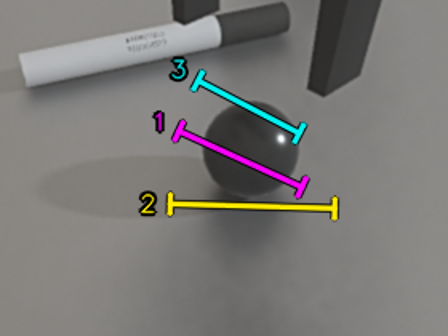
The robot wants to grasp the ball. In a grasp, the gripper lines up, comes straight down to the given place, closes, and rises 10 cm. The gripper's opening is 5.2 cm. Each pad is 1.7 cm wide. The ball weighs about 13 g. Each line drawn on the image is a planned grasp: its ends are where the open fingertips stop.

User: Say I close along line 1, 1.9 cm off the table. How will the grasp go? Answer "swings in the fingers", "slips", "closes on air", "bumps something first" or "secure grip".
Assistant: secure grip
